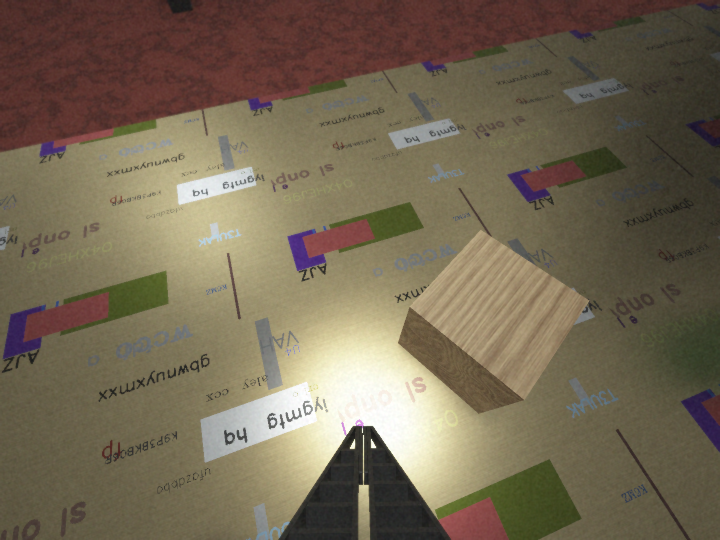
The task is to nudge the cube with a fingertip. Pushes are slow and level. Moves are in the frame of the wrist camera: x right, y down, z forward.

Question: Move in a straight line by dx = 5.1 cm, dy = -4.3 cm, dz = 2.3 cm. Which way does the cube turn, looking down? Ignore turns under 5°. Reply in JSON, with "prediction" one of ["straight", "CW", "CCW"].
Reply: {"prediction": "CW"}

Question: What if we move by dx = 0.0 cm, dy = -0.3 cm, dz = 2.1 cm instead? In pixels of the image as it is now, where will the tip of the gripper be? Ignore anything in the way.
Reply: [362, 403]

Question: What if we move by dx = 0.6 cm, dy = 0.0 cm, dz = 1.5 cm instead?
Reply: [375, 415]

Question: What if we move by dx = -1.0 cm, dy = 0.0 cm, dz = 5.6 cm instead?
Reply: [344, 383]

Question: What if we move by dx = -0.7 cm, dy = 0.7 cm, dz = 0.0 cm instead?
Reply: [345, 447]

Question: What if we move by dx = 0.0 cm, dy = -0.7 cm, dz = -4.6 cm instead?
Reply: [364, 485]

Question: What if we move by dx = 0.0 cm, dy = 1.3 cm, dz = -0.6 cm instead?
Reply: [363, 469]

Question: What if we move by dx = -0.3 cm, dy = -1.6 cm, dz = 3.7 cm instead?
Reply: [356, 366]

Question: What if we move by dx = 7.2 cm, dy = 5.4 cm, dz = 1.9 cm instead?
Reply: [512, 524]
